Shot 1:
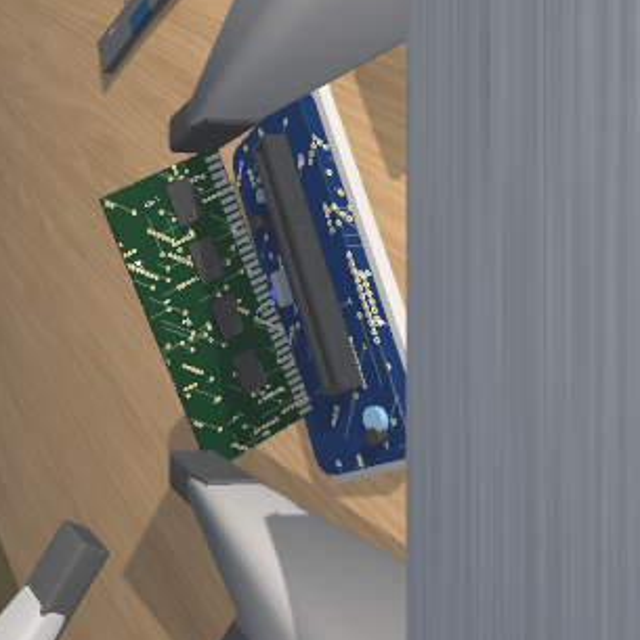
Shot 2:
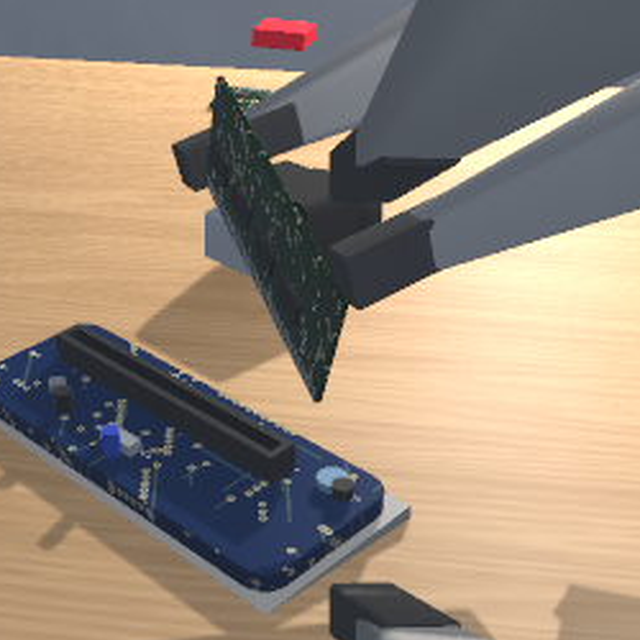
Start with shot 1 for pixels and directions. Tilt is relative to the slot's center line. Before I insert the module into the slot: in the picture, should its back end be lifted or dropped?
Lifted
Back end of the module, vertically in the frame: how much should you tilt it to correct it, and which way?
20°, up
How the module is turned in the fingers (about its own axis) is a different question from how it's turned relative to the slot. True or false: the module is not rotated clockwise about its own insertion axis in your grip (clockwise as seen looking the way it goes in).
False
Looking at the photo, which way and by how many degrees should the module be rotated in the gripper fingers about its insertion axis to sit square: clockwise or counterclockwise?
counterclockwise, 4°
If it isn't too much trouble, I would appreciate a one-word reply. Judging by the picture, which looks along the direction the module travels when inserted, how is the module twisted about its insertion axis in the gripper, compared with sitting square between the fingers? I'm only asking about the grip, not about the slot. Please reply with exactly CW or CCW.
CW
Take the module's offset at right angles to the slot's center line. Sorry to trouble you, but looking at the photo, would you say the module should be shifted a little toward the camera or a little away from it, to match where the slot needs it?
away
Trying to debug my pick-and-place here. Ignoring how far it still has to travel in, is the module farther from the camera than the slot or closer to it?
Closer
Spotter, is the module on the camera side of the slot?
Yes
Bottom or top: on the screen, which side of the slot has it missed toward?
bottom
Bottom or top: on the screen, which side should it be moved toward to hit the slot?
top
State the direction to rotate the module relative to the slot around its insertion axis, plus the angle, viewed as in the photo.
counterclockwise, 24°
